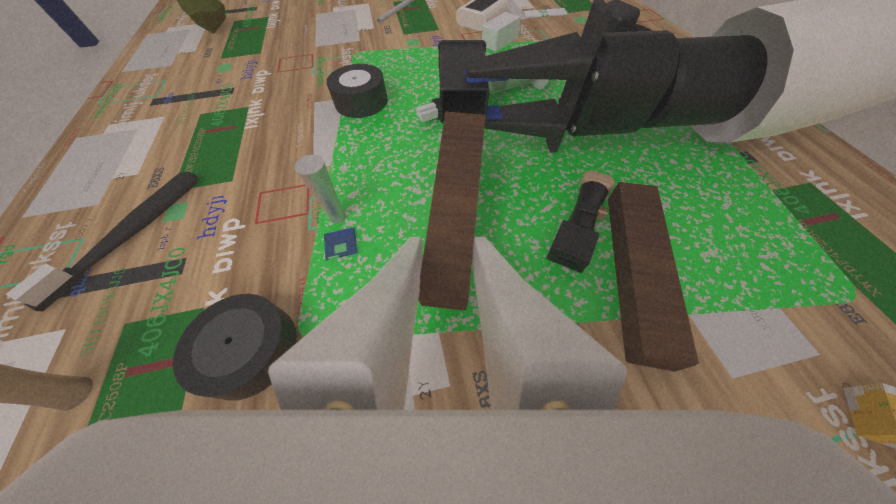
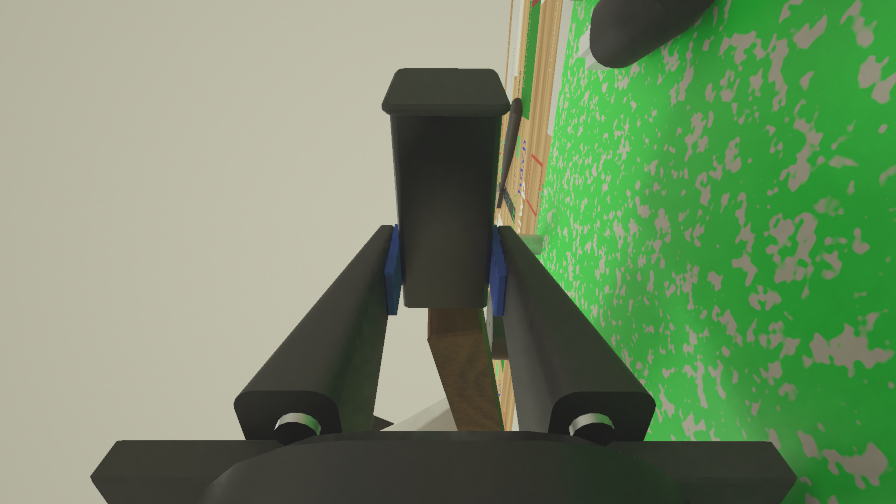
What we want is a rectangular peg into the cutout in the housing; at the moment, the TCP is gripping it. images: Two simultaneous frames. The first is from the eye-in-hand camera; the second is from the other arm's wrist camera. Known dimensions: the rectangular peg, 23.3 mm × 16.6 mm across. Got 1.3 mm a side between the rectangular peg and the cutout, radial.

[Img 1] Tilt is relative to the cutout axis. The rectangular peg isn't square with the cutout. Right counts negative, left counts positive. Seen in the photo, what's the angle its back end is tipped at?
7°
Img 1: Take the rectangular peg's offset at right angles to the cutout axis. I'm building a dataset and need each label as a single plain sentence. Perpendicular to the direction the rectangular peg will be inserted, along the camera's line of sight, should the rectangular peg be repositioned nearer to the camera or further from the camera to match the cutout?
It should be repositioned nearer to the camera.
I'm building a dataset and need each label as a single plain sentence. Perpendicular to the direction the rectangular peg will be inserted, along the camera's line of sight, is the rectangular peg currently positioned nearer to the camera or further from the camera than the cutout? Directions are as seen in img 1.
It is positioned further from the camera.
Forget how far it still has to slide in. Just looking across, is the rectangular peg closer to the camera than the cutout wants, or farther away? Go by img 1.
farther away
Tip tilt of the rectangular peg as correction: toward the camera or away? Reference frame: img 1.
As correction, the tip should be tilted 9° away from the camera.
